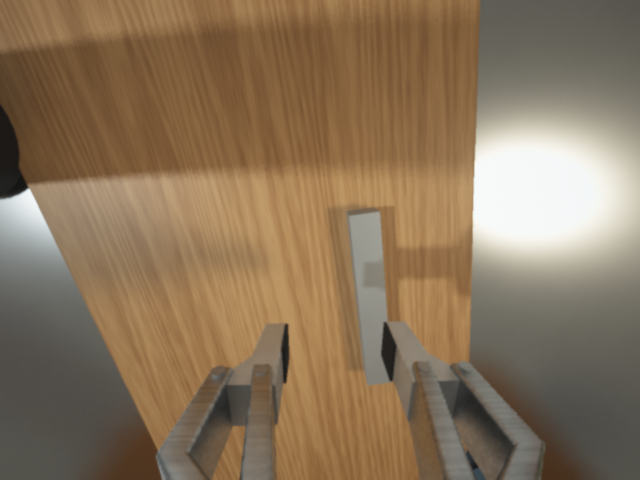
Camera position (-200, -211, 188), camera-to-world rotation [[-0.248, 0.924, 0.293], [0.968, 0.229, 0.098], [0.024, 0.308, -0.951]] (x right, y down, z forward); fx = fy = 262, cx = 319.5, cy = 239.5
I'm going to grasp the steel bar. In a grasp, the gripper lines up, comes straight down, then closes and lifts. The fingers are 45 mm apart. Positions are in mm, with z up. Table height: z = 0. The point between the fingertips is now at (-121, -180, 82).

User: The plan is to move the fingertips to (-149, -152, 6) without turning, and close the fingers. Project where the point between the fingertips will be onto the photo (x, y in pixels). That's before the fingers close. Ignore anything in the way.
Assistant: (373, 246)

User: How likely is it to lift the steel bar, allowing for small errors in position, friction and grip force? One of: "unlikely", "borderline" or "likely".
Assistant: likely
